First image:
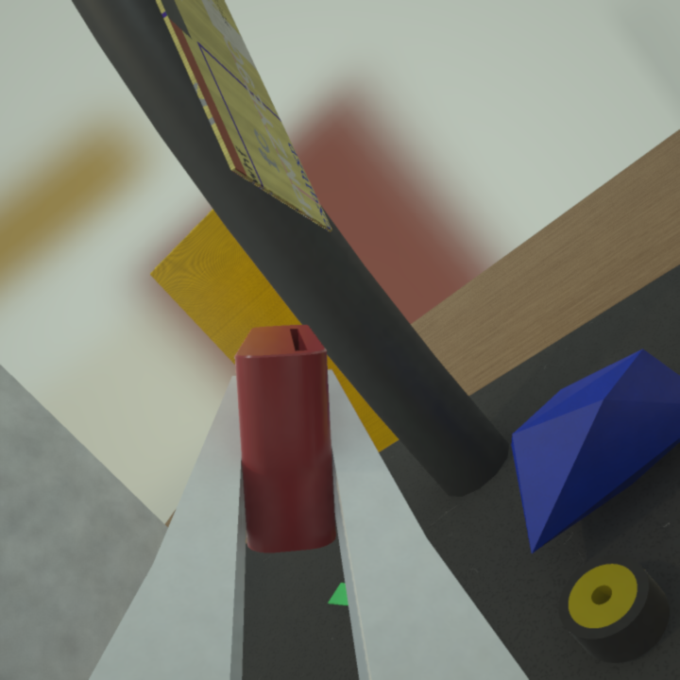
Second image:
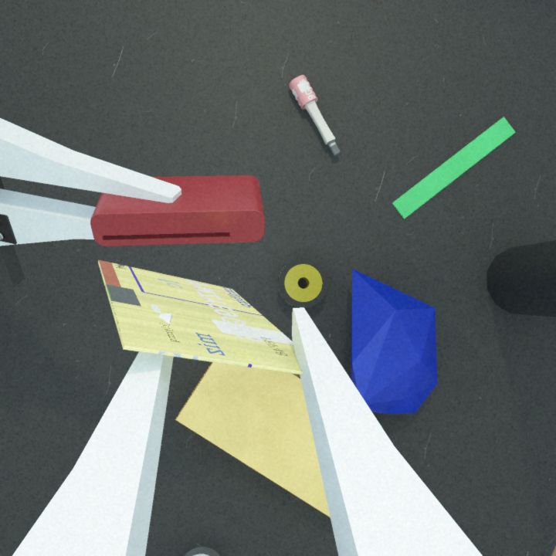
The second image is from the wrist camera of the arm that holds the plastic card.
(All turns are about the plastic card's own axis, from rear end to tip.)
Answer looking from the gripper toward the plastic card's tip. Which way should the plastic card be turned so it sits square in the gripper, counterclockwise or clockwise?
counterclockwise
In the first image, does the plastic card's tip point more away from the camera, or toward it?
toward
